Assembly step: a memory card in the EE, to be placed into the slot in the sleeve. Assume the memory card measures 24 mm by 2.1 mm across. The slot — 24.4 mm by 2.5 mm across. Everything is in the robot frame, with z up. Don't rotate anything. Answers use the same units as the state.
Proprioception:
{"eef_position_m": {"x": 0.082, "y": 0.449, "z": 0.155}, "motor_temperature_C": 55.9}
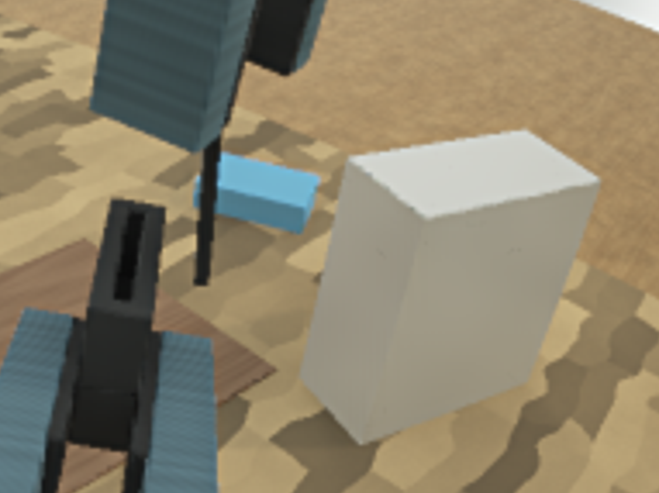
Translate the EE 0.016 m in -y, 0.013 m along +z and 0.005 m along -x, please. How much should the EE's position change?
{"x": -0.005, "y": -0.016, "z": 0.013}
